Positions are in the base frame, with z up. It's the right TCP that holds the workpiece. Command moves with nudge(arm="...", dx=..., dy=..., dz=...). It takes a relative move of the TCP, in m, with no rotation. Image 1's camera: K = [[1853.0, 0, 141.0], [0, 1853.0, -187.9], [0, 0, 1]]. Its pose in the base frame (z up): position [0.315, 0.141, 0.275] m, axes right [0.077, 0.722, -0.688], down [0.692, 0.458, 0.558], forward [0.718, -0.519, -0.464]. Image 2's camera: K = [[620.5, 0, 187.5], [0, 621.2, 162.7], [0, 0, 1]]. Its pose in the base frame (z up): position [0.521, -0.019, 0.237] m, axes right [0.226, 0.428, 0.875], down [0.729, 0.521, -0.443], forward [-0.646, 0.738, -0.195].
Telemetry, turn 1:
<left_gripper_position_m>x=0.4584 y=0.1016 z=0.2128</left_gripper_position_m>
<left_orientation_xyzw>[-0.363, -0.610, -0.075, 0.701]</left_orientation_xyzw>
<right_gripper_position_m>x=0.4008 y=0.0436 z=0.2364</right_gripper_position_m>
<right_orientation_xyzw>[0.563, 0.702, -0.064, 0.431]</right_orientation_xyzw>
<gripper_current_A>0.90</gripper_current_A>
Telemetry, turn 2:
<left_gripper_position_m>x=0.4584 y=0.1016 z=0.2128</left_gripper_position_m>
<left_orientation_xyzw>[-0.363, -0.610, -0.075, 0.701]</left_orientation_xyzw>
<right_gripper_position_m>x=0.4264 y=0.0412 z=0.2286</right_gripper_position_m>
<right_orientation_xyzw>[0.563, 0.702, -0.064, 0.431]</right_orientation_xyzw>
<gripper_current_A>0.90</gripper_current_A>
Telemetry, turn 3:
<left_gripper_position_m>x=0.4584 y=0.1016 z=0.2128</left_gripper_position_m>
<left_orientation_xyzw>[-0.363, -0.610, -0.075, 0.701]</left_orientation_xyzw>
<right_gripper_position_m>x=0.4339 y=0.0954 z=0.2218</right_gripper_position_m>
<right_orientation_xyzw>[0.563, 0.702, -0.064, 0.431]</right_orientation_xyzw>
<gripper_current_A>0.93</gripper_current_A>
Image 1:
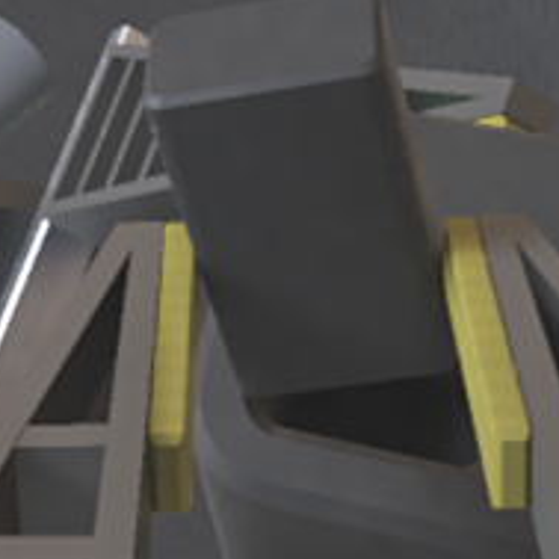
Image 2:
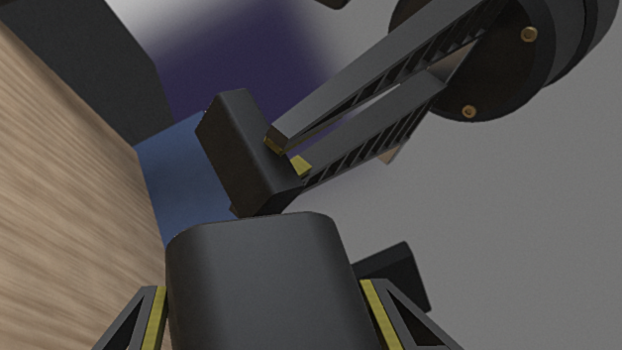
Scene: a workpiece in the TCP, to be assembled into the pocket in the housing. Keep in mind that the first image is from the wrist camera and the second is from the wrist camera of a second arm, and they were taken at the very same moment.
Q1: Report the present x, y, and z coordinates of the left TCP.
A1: x=0.4584 y=0.1016 z=0.2128
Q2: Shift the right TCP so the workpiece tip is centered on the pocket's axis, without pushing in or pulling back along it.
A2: nudge(arm="right", dx=-0.0002, dy=0.0007, dz=-0.0027)
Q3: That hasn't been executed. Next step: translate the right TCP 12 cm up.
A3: nudge(arm="right", dx=0.0000, dy=0.0000, dz=0.1200)
